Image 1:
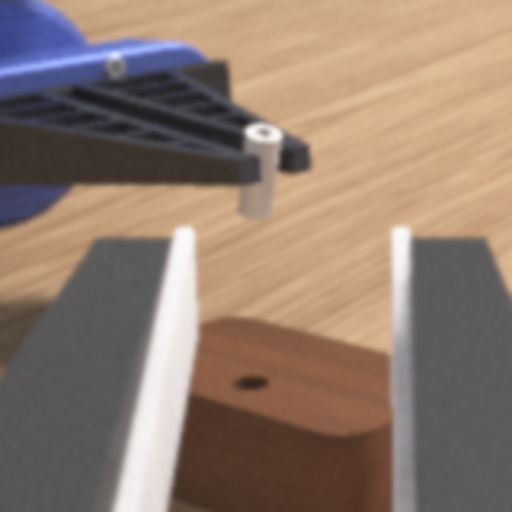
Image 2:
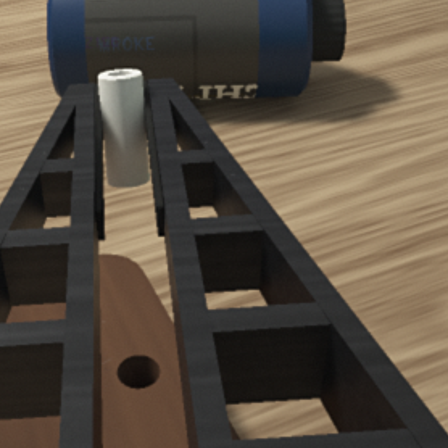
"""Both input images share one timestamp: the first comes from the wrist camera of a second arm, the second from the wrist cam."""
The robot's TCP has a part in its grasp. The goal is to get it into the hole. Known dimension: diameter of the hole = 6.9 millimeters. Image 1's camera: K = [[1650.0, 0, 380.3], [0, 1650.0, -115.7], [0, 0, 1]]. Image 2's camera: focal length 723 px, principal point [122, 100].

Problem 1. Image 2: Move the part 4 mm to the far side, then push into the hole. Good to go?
Not yet. That move goes the wrong way. Swing the part's upper end 14 degrees to the near side, pivoting on its tip. Shift the part 4 mm to the near side. Then slide it straight in.

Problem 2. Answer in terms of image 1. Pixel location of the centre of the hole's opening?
[250, 383]

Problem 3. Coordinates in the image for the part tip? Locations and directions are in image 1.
[254, 211]

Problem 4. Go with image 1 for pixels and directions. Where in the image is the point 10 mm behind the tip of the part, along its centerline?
[260, 161]

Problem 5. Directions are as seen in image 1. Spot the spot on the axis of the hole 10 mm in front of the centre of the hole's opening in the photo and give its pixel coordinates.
[248, 330]

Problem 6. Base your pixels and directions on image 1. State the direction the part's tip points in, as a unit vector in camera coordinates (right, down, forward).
[-0.13, 0.95, 0.28]

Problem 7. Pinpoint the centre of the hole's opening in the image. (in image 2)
[138, 371]

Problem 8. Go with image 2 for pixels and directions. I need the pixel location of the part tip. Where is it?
[128, 180]

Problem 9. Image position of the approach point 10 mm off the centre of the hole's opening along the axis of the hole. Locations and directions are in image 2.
[135, 323]

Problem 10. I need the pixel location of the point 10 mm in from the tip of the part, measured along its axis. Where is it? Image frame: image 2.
[122, 112]

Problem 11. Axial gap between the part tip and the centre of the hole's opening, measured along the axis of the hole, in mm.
33 mm

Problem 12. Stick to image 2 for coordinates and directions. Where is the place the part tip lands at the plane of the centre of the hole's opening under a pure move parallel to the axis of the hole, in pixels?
[139, 353]

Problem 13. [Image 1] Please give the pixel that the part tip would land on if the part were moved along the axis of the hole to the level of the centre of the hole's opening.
[260, 390]

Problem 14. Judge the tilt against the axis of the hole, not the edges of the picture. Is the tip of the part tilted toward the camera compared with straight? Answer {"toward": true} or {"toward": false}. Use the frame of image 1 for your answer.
{"toward": false}
